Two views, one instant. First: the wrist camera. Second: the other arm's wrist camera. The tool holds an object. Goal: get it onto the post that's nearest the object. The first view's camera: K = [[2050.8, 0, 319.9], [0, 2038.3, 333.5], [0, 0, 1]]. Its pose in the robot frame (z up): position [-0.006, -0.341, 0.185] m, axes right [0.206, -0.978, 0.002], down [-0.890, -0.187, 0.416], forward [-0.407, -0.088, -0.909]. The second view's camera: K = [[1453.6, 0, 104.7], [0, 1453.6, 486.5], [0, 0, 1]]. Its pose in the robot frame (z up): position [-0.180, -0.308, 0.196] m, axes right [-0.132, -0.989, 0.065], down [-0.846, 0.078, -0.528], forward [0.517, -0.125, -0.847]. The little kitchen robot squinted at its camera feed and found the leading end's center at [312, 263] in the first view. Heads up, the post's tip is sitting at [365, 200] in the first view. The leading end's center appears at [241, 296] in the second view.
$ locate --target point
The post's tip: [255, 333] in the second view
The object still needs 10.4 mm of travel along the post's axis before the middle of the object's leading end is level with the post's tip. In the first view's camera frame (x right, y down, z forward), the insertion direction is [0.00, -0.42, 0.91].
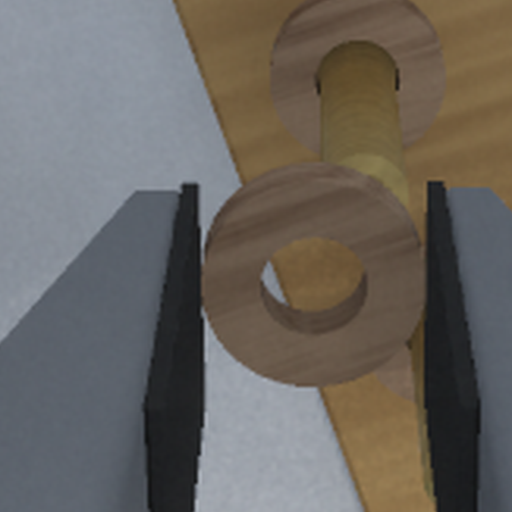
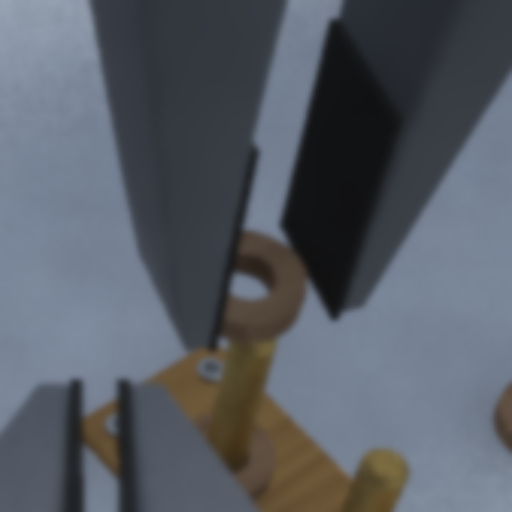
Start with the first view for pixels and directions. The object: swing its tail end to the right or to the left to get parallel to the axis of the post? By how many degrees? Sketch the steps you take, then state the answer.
Leading end at [312, 263]
10 mm back along its center line: [317, 321]
If it were straight, that would be at [311, 319]
The difference has a component of 5.8 px to the right
At about 14.7 px/mm, that's 5.8 / 14.7 = 0.4 mm
Its tail end leans asin(0.4 / 10) = 2° that way, so its leading end points to the left
So: 2° left
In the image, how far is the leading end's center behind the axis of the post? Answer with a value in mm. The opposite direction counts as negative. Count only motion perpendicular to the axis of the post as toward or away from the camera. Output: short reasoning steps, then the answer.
The first view: leading end at [312, 263], post at [365, 200]
The second view: leading end at [241, 296], post at [255, 333]
Let g be the gap along the axis, d the offset away from the first view's camera, and s the offset to the right in the first view
s ≈ -4.1 mm
In the first view it looks 4.3 mm out along the axis: 0.36 g + 0.93 d + 0.03 s = 4.3
In the second view it looks 4.2 mm out along the axis: 0.63 g - 0.63 d + 0.45 s = 4.2
Solving: g = 10.3 mm, d = 0.8 mm
So: 0.8
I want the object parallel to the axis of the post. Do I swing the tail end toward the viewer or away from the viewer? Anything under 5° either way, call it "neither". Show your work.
If it were straight, the object would be seen about 23° from end-on
It's seen about 24° from end-on
Its tail end leans 24 - 23 = 1° away from the viewer, so its leading end points toward the viewer
So: neither
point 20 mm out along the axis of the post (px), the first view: [371, 304]
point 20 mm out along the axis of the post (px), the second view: [279, 236]
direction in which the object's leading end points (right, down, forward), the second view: [-0.11, 0.53, 0.84]
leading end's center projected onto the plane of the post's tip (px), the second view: [230, 345]
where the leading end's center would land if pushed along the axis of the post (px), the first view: [312, 211]
